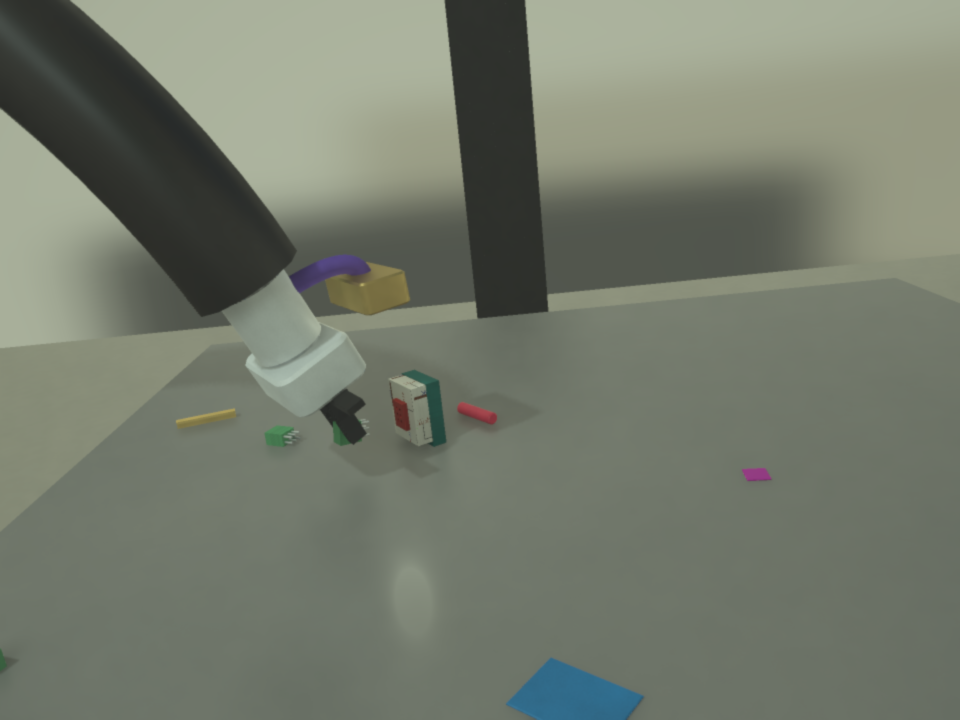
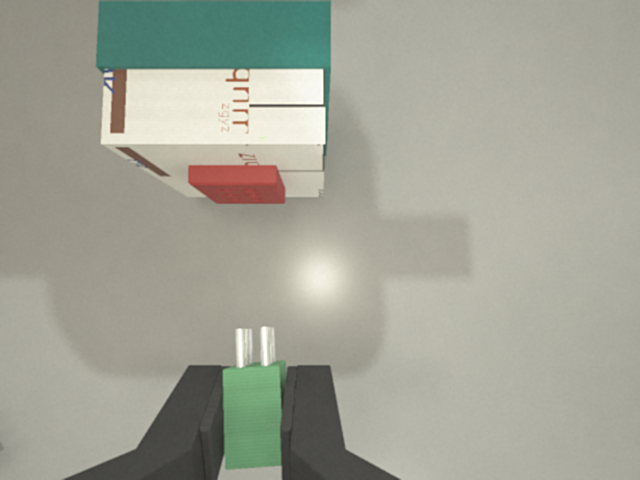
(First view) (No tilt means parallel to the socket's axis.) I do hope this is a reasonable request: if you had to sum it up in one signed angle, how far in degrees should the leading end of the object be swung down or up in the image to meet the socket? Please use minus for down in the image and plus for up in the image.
+5°

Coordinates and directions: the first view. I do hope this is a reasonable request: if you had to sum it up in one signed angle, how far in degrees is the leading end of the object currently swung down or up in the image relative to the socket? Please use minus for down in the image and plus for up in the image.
-5°

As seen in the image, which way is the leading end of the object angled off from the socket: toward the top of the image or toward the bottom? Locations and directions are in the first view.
bottom

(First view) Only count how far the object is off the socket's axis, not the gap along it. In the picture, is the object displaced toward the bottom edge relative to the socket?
Yes

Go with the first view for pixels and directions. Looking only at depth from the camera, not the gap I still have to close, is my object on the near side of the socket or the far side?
It's on the near side.

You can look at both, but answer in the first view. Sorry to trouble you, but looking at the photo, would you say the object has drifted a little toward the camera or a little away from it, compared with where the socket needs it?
toward

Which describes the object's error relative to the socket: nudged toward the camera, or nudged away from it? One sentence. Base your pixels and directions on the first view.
It's nudged toward the camera.

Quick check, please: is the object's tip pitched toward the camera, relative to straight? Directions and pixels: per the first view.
No

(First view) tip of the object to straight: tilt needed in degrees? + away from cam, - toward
-6°
